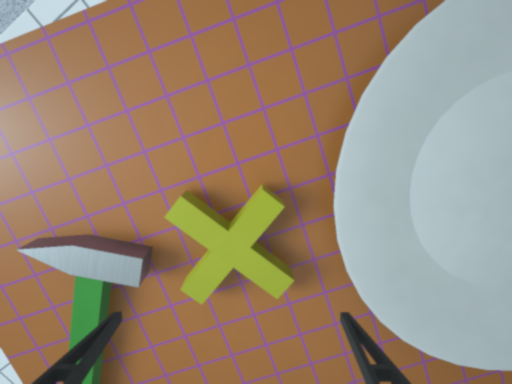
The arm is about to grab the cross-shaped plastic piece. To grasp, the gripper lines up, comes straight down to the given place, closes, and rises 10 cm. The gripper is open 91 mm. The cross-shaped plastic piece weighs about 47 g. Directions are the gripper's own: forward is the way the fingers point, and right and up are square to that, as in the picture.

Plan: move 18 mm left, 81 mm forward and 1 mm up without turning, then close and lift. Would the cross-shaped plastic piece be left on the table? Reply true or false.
false

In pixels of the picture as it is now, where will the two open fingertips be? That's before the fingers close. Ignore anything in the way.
[146, 240] and [281, 241]

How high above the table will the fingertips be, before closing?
11 mm

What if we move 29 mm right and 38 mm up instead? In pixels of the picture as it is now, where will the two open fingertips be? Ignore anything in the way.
[188, 230] and [420, 230]

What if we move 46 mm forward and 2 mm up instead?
[156, 262] and [318, 262]

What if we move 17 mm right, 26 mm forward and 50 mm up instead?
[172, 185] and [368, 185]

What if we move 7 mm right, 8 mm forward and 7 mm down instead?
[147, 318] and [350, 318]
